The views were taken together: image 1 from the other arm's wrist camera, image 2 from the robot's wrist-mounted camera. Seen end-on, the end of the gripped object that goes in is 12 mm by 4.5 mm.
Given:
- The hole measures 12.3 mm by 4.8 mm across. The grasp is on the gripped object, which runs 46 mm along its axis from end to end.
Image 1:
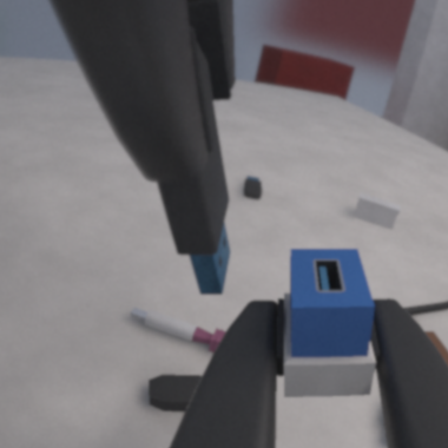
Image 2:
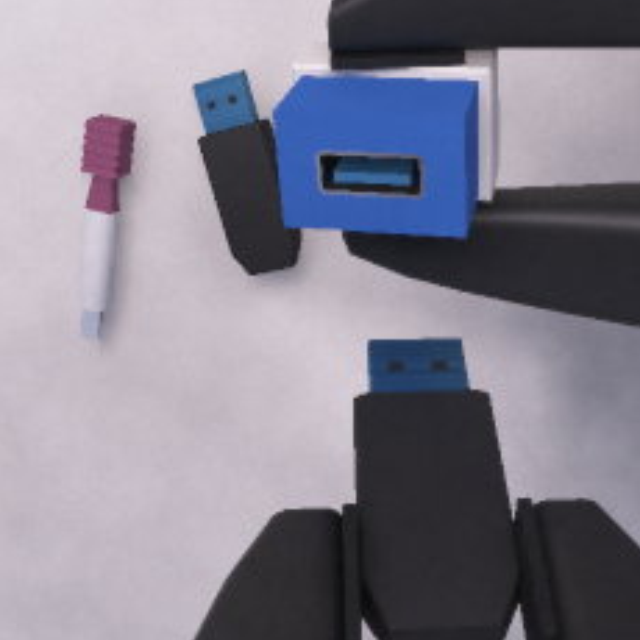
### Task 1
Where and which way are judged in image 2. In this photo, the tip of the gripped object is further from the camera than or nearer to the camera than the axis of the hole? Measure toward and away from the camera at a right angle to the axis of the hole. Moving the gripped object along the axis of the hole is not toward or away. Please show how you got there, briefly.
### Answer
Image 2: tip at x=414, y=351, hole at x=370, y=174
Image 1: tip at x=216, y=272, hole at x=328, y=274
Let g be the gap along the axis, d the offset away from image 2's camera, and s the offset to the right in image 2
s ≈ 13.5 mm
In image 2 it looks 17.5 mm out along the axis: 0.47 g + 0.88 d - 0.1 s = 17.5
In image 1 it looks -1.0 mm out along the axis: 0.85 g + 0.13 d - 0.51 s = -1.0
Solving: g = 4.0 mm, d = 19.3 mm
=> Further
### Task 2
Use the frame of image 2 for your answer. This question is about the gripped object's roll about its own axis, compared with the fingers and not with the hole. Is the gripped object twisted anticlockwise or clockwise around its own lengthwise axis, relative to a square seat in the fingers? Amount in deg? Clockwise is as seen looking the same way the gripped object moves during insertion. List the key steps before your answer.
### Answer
Across its tip, its midline runs from x=367, y=352 to x=460, y=350
Square in the fingers, that would run from x=367, y=352 to x=460, y=350
So it's rolled about 0°
=> 0°
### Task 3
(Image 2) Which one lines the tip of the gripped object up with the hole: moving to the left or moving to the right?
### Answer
Left
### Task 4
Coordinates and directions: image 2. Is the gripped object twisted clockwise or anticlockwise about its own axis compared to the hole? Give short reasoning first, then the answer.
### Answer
Across its tip, its midline runs from x=367, y=352 to x=460, y=350
Matched to the hole, that would run from x=367, y=354 to x=460, y=348
So it's rolled about 3° clockwise
=> Clockwise
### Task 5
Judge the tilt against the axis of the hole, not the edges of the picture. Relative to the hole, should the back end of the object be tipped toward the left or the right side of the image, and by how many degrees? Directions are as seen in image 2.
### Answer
Toward the left side, 15 degrees
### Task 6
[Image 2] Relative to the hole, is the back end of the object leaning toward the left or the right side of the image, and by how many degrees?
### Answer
Toward the right side, 15 degrees
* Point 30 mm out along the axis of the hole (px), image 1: x=334, y=136
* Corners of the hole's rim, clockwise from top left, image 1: x=315, y=260, x=336, y=260, x=342, y=290, x=319, y=291
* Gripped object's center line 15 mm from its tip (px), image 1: x=202, y=213
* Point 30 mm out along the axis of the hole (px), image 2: x=303, y=301
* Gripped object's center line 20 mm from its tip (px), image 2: x=425, y=459
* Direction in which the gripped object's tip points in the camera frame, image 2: [-0.01, -0.56, 0.83]
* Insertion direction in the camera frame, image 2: [0.24, -0.50, 0.83]
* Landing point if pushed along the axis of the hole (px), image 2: x=419, y=335
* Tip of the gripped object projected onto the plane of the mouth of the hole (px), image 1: x=217, y=288
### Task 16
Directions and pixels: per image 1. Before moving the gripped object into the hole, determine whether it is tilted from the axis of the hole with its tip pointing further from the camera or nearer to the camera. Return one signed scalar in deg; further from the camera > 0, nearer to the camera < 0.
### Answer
+14
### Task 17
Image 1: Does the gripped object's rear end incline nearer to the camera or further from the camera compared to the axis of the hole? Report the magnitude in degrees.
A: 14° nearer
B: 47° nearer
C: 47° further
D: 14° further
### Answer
A
